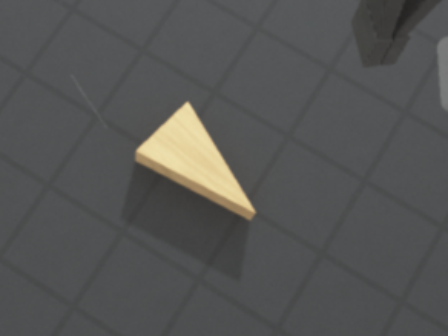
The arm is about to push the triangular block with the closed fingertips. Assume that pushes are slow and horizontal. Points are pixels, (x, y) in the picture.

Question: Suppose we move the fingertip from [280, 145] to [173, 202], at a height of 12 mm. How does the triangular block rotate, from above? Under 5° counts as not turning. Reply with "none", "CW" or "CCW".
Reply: CW
